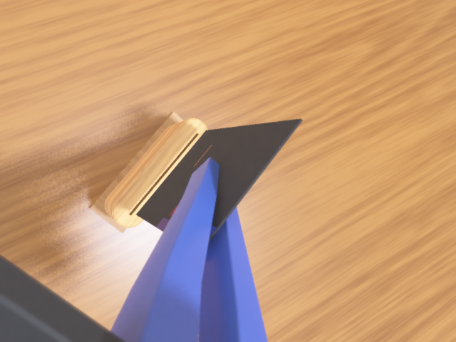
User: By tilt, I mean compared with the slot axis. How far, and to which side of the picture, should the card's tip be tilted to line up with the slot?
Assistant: 2° to the right
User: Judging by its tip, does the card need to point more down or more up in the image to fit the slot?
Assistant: down
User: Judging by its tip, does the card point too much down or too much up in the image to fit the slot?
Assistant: up
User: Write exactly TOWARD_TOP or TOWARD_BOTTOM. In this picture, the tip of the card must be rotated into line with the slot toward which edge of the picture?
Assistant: TOWARD_BOTTOM
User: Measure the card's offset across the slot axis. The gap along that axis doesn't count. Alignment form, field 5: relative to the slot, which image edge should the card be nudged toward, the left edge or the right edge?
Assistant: Left edge
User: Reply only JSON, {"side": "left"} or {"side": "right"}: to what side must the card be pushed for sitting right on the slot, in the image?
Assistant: {"side": "left"}
